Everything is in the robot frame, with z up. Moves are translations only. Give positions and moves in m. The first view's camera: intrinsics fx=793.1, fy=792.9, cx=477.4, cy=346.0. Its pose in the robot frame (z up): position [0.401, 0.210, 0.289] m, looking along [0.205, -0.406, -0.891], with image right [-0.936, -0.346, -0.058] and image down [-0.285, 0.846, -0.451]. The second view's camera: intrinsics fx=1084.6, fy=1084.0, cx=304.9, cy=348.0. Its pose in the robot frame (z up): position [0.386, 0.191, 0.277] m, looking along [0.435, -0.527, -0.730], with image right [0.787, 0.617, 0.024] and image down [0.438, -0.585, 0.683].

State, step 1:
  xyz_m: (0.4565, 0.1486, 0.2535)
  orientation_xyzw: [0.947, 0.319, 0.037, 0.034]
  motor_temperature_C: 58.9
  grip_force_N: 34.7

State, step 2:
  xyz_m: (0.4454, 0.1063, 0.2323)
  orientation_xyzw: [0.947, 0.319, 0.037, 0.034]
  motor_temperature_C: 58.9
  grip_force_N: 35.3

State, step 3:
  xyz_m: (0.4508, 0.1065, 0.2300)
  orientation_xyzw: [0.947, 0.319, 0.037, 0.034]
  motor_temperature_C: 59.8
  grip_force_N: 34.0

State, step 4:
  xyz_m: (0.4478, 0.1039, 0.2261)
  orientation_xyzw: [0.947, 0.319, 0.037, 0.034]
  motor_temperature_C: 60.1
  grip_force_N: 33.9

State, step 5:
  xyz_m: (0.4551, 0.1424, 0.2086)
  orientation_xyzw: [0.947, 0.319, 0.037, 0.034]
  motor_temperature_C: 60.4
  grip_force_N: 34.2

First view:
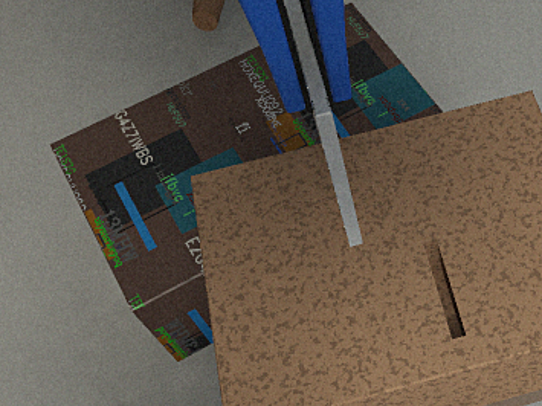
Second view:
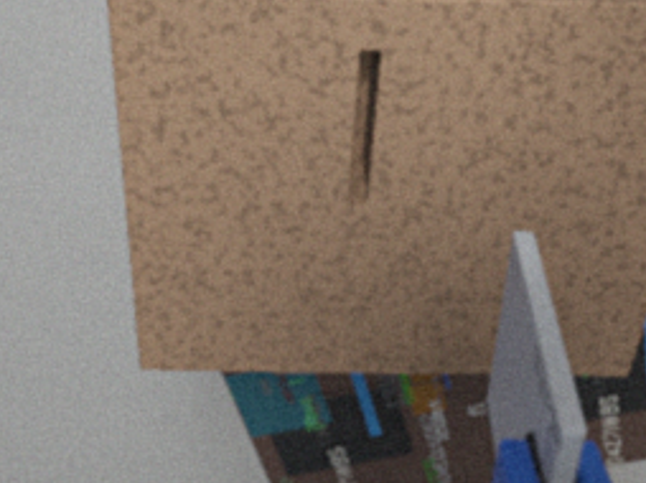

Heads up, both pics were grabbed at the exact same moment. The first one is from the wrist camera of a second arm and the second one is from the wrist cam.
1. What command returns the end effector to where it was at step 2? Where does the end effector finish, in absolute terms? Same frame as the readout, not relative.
(0.4454, 0.1063, 0.2323)

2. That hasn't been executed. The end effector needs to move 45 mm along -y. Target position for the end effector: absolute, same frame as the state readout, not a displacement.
(0.4551, 0.0974, 0.2086)

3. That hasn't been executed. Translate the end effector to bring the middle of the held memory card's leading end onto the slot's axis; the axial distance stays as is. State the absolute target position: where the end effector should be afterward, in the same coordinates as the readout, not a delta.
(0.4439, 0.1340, 0.2086)
